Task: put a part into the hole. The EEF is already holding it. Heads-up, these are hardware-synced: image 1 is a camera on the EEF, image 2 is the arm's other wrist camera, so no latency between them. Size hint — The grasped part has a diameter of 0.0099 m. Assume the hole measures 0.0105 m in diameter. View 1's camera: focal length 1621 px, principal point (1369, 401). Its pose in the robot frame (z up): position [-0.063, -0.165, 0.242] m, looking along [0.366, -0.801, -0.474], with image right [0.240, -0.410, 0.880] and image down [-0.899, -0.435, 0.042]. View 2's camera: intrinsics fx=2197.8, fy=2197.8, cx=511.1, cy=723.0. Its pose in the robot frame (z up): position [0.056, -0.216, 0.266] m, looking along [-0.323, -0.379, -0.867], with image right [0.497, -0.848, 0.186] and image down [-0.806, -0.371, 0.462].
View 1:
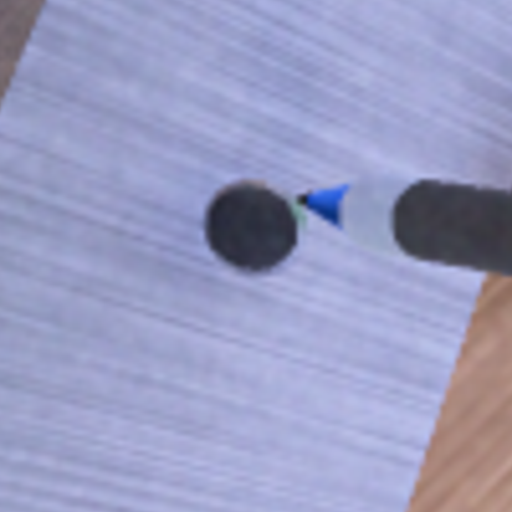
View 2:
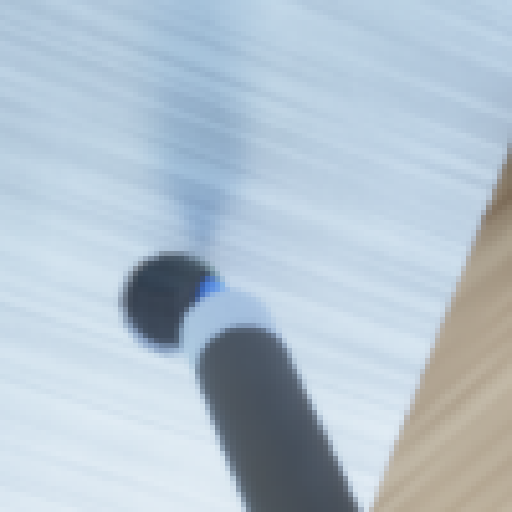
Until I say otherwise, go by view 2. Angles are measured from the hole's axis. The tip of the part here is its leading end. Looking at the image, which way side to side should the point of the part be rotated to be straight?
Right

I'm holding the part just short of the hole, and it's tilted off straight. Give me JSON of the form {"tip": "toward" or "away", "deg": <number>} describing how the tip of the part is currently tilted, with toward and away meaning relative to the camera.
{"tip": "toward", "deg": 7.5}

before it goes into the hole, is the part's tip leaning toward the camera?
yes

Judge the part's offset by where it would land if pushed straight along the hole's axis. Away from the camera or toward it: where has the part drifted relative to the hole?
Toward it

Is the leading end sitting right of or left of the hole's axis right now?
right
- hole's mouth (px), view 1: (257, 227)
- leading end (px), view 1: (299, 199)
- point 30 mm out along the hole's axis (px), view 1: (402, 225)
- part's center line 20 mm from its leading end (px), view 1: (410, 217)
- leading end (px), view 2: (206, 278)
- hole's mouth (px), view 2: (173, 303)
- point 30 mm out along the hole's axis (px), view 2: (189, 393)
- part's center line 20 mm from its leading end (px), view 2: (238, 355)
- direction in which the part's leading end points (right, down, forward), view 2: [-0.27, -0.55, 0.79]
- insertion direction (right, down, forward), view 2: [-0.19, -0.46, 0.87]
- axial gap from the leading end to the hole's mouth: 3.0 mm
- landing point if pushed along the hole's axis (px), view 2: (204, 270)
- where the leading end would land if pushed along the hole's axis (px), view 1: (286, 200)

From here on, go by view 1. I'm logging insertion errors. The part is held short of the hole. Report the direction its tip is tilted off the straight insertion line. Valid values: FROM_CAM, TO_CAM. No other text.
TO_CAM

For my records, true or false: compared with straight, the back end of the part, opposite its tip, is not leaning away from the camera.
False
